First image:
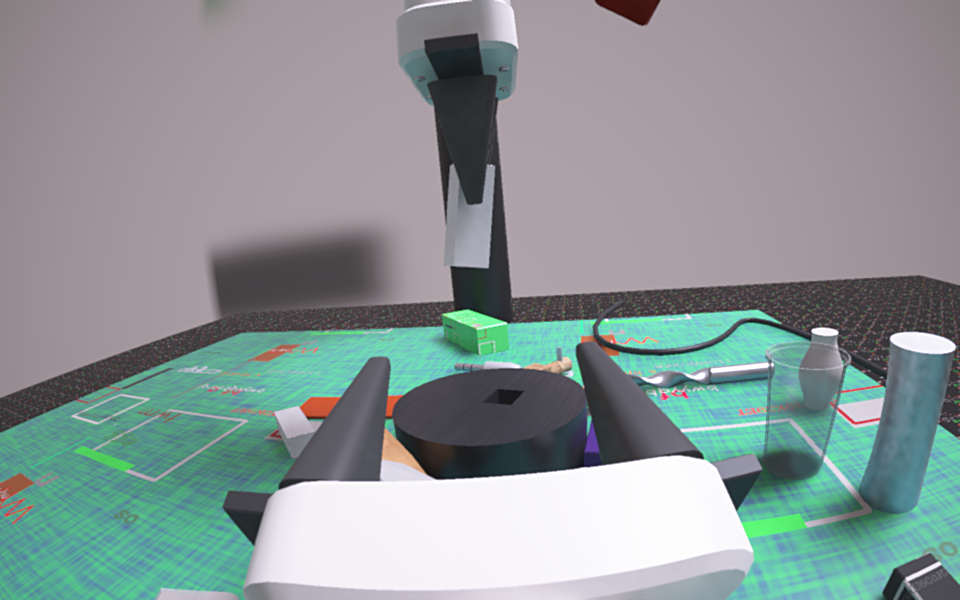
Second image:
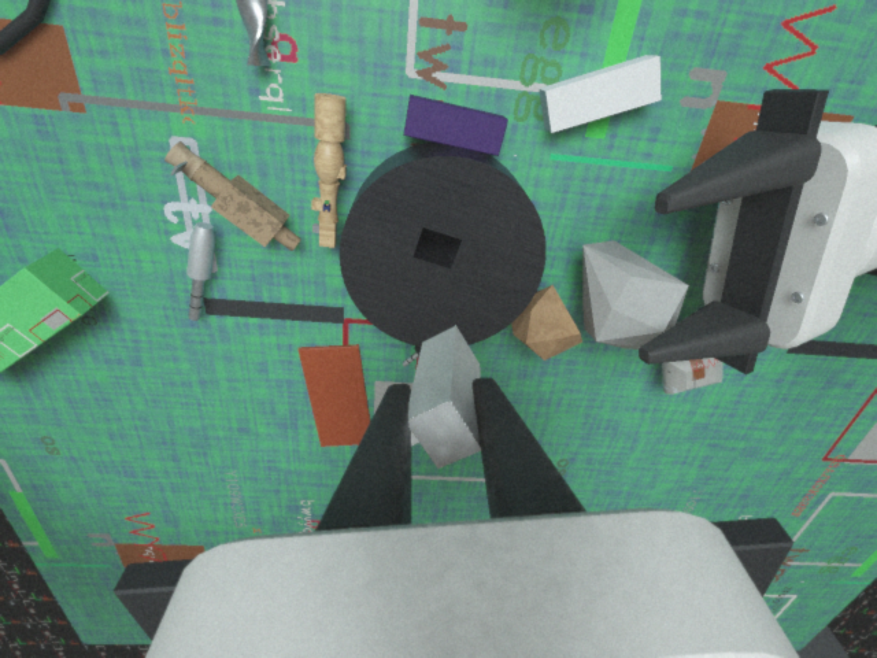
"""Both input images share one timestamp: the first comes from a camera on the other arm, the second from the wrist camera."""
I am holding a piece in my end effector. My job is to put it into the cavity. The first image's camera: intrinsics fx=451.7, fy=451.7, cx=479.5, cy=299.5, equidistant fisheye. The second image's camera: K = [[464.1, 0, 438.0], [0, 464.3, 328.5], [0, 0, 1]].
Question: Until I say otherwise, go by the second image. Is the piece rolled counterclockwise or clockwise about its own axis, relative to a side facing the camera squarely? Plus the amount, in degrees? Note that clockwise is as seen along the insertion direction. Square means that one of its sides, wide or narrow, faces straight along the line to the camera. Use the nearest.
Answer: 34.4 degrees counterclockwise

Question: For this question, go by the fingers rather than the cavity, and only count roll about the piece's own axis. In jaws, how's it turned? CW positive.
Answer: -26.8°

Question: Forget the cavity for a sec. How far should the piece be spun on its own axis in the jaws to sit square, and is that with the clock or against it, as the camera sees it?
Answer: 26.8 degrees with the clock

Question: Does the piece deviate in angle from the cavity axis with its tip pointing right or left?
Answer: right

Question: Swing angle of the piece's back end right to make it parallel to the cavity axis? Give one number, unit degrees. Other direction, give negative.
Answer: 5.0

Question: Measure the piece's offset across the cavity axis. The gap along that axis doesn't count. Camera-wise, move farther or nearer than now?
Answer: Nearer

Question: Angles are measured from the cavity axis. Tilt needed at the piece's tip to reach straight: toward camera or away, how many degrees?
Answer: Toward, 8.9°

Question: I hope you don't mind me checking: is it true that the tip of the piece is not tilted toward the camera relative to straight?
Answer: Yes

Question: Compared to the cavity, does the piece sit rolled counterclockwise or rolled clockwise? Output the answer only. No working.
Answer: clockwise

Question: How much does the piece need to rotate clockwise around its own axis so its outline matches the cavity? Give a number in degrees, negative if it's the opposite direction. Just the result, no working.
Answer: -40.2

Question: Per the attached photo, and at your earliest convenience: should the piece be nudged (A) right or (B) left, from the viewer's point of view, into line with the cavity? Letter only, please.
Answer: B

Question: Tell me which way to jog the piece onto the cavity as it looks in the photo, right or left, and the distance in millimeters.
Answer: Left, 2 millimeters

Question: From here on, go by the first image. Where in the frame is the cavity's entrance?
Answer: x=504, y=396

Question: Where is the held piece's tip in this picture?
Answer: x=465, y=266

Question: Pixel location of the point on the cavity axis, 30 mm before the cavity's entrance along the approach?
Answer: x=499, y=341

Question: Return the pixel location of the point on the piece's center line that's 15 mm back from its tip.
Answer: x=467, y=236

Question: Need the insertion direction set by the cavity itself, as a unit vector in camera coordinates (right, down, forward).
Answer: [0.09, 0.98, 0.17]

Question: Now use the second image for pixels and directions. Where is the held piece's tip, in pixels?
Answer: x=451, y=353

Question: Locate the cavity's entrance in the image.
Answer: x=437, y=248

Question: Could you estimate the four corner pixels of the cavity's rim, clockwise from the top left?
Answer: x=423, y=227, x=462, y=239, x=450, y=268, x=412, y=257

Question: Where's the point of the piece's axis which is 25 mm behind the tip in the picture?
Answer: x=448, y=388

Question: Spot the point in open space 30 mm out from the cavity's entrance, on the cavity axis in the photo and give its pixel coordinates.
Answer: x=439, y=275

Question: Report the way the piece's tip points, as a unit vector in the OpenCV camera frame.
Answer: [0.07, -0.40, 0.92]

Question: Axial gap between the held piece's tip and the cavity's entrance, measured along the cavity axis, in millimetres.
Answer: 70 mm

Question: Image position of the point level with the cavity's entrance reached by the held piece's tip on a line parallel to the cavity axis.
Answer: x=443, y=273

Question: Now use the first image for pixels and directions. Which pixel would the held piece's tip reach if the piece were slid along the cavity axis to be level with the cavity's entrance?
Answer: x=479, y=399

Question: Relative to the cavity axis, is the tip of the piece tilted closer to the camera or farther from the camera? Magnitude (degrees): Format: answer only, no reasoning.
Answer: 4.8 degrees closer

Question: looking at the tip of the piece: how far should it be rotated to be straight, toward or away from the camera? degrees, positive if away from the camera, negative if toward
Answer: +4.8°

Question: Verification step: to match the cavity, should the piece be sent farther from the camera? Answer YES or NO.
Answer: YES
